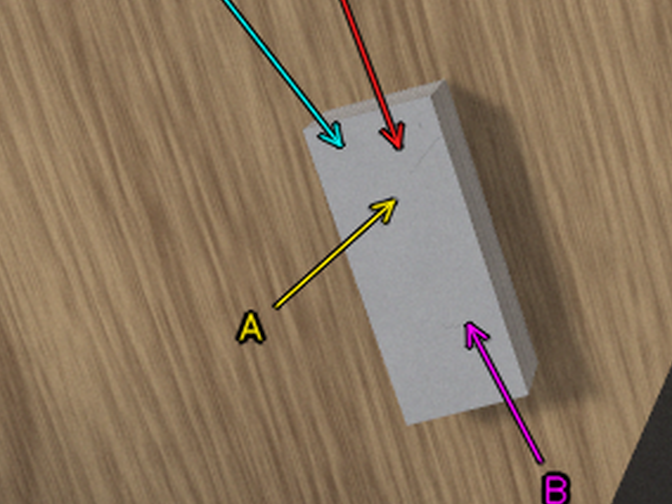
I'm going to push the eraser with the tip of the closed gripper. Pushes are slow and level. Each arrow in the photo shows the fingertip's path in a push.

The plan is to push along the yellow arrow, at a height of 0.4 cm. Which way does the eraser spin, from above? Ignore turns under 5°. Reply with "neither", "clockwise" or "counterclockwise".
clockwise
